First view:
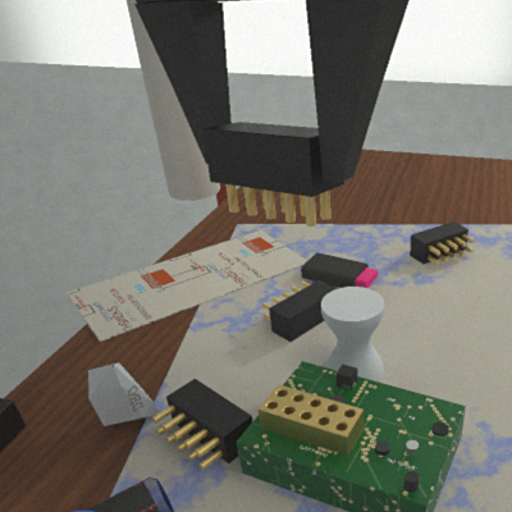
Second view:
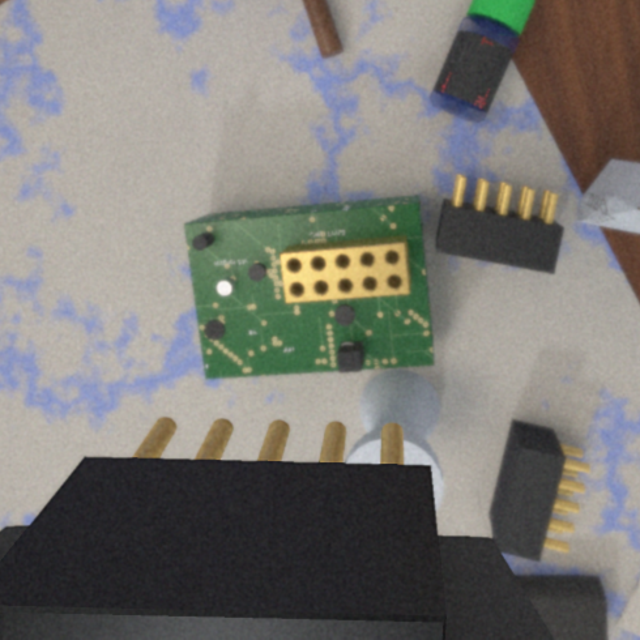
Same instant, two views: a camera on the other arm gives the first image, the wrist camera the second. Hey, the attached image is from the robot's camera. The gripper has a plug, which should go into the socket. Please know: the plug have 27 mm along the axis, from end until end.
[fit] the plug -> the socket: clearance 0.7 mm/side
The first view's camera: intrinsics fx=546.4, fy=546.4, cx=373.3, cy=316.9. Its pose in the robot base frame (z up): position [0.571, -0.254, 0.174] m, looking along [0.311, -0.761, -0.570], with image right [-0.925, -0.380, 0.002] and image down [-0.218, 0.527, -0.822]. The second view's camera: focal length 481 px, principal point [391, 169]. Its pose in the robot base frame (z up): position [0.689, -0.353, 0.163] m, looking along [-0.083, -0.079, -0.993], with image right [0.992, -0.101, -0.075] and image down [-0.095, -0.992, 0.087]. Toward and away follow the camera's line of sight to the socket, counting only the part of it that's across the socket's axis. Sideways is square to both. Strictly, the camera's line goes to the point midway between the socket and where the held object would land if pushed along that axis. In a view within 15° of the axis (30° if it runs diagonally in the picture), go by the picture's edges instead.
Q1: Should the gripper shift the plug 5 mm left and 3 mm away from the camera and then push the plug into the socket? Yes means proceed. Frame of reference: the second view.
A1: No. Tilt the plug's tail end 6.7° left and 3.7° toward the camera, pivoting on its leading end. Turn it 7.7° counterclockwise, as seen from its tail end. Then make that move, and push it straight in.

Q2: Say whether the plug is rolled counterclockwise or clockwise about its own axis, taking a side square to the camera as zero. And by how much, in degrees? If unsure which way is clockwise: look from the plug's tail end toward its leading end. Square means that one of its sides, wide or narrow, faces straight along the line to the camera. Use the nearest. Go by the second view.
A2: 15.0° counterclockwise
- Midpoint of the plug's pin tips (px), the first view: [279, 214]
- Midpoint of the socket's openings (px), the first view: [310, 408]
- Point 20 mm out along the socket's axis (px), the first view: [307, 371]
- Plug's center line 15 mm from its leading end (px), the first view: [274, 168]
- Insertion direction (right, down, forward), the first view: [0.00, 0.82, 0.57]
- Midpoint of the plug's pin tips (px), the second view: [279, 453]
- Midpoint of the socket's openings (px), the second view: [343, 273]
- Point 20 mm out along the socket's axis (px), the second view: [331, 295]
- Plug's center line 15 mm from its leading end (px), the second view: [249, 556]
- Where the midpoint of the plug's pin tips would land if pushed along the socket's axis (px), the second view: [361, 273]
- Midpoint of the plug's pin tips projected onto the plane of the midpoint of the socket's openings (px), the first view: [298, 404]

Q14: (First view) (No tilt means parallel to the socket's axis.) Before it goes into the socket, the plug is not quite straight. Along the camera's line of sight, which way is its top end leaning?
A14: Away from the camera

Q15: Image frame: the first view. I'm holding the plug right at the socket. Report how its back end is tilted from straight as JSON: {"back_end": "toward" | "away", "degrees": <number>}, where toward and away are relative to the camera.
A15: {"back_end": "away", "degrees": 7.6}

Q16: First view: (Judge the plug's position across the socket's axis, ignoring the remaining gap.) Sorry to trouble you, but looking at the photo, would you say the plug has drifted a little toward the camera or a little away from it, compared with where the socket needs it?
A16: away
